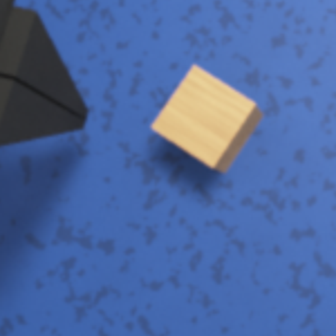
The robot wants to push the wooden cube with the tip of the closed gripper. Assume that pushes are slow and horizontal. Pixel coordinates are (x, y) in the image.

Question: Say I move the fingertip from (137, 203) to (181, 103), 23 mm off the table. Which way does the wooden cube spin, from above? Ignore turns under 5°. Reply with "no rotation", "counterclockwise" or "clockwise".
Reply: clockwise

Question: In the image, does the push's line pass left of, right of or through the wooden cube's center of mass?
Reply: Left of it
